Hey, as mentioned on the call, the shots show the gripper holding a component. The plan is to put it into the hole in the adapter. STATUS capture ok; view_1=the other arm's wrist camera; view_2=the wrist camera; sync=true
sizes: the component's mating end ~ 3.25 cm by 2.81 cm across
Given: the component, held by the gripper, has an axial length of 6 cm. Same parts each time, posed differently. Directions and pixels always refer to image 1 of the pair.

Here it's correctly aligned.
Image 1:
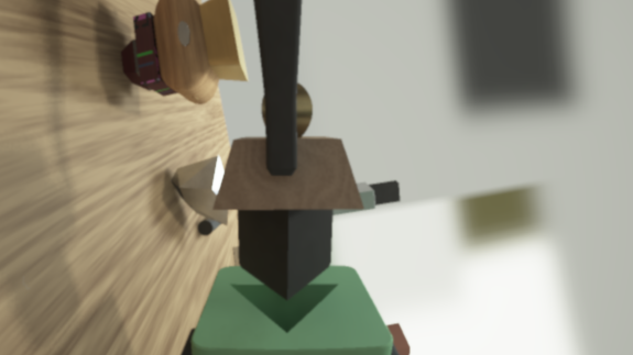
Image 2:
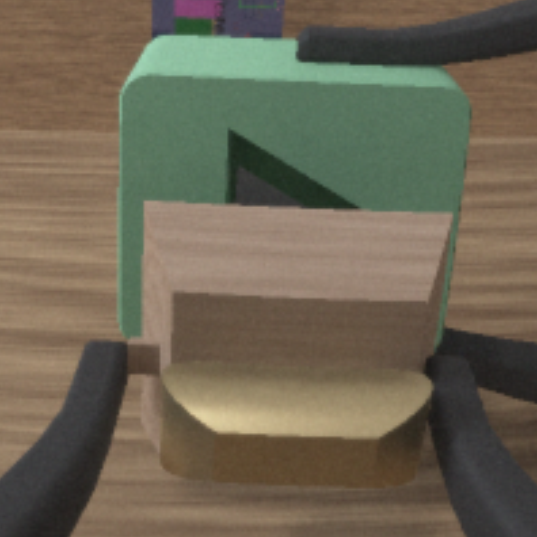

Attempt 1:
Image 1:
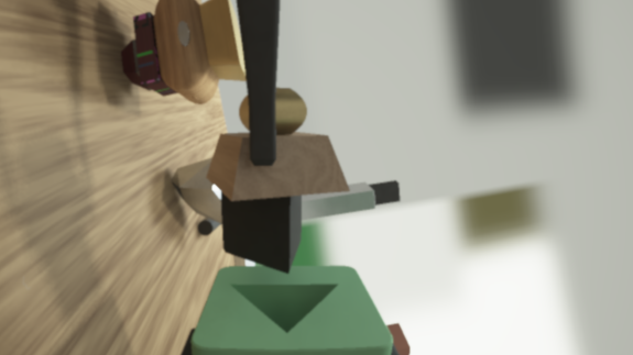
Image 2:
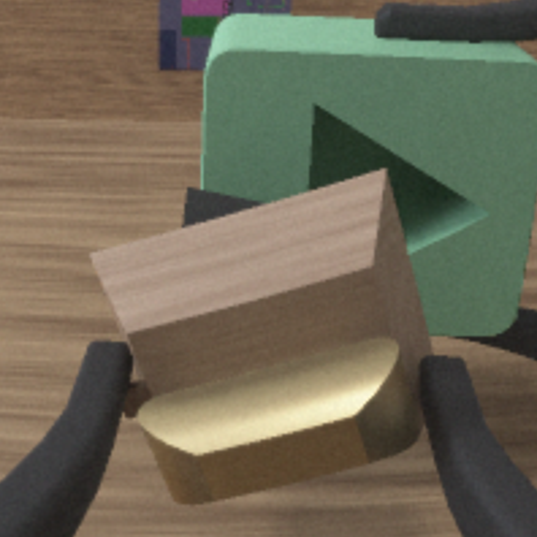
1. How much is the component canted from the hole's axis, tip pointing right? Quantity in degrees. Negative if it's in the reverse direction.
-0.1

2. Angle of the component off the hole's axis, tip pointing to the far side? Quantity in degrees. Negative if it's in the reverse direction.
2.2

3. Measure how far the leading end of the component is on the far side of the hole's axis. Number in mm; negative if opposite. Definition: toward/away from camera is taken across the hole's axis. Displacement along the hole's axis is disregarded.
19

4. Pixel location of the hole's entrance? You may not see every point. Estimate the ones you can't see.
(285, 298)

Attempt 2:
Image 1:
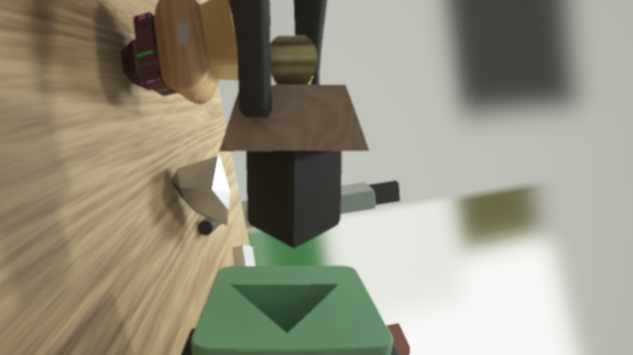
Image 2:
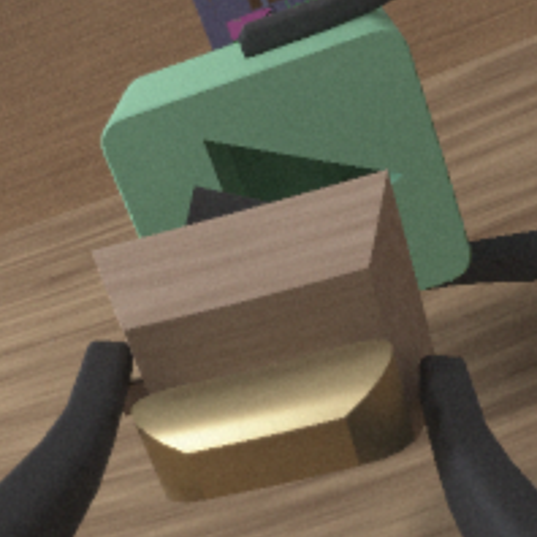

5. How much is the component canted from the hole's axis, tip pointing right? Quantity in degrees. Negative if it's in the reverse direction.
0.0

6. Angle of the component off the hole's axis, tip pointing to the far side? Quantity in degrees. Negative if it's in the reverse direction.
0.0

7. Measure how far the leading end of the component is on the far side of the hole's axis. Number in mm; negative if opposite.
3

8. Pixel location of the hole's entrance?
(285, 298)
